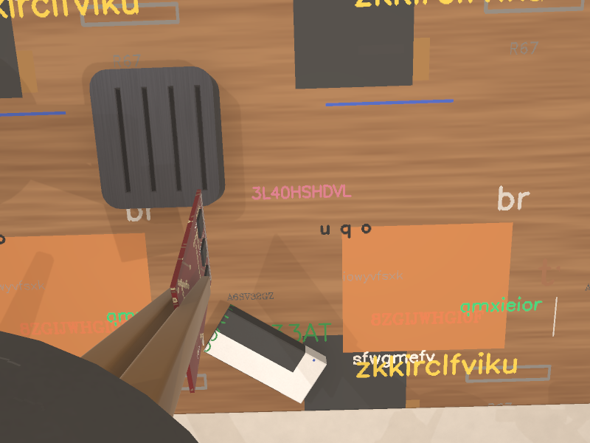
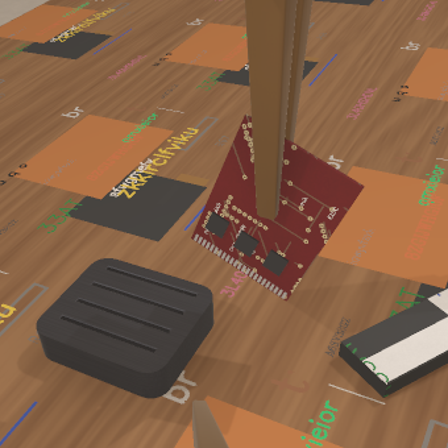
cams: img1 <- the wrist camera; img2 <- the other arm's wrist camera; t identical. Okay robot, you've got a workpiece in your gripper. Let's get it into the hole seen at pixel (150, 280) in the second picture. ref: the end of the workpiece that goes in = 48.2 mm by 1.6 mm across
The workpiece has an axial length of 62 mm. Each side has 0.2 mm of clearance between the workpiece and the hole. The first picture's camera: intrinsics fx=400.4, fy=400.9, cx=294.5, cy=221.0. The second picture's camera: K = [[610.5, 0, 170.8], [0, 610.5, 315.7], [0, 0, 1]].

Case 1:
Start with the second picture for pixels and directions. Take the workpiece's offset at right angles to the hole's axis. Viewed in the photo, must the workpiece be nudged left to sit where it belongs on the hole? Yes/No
Yes

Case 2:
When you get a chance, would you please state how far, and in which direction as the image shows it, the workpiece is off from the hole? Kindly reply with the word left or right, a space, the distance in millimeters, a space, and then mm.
right 39.5 mm

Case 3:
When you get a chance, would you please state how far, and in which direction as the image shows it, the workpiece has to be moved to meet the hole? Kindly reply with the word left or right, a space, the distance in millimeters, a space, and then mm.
left 39.5 mm

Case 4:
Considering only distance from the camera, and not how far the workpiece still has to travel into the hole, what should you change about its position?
Move it farther from the camera

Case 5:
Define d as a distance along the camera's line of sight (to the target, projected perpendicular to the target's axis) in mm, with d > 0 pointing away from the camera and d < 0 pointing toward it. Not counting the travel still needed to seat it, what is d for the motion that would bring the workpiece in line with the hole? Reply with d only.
19.3

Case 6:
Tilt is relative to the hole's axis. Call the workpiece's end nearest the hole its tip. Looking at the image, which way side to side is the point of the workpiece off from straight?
Left

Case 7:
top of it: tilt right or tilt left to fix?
left

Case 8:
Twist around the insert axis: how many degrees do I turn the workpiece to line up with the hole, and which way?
2°, counterclockwise

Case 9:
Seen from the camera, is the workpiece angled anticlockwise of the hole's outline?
No

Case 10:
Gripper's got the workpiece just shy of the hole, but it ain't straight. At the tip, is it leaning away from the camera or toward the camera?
Away
